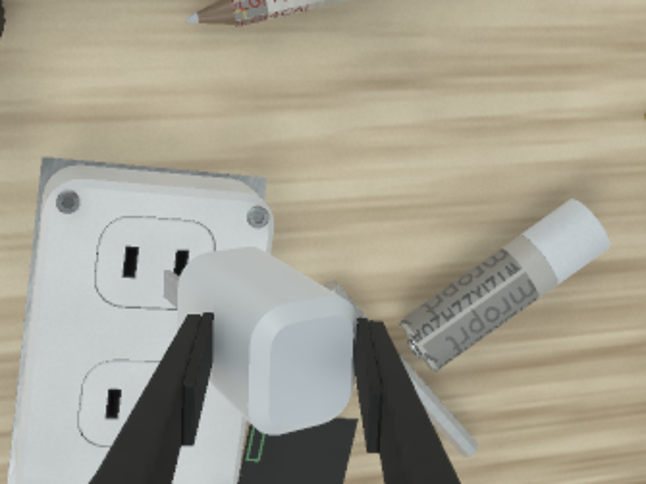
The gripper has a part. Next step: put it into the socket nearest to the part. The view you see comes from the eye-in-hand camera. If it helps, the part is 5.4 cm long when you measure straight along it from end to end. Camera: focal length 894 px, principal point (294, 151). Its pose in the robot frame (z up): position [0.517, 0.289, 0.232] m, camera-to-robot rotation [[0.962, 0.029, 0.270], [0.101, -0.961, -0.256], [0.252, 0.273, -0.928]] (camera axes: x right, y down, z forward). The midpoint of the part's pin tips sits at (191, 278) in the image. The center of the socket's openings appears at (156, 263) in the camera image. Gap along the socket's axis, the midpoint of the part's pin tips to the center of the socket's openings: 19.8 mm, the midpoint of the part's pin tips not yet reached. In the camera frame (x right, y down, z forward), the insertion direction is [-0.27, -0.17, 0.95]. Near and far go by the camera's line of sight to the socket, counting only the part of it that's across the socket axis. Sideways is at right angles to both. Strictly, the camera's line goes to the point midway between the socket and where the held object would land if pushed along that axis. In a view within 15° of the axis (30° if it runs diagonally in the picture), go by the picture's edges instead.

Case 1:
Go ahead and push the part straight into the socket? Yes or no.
No. Swing the part's back end 12.4 degrees to the left and 7.0 degrees nearer to the camera, pivoting on its tip. Roll it 7.1 degrees clockwise, as seen from its back end. Move the part 6 mm to the left. Then push it straight in.
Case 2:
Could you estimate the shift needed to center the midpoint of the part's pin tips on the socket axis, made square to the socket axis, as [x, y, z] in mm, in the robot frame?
[-5.7, -2.3, 0.3]
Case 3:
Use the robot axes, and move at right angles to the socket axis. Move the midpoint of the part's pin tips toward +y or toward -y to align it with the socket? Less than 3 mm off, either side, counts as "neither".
neither
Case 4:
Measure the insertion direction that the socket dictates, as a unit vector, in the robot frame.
[-0.01, -0.10, -0.99]
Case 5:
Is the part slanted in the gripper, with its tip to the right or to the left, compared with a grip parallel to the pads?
Left
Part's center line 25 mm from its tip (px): (239, 315)
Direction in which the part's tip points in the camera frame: [-0.49, -0.18, 0.85]
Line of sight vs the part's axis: 30.1 degrees
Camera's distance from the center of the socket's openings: 22.9 cm
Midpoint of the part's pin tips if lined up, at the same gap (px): (166, 288)
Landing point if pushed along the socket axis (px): (179, 254)
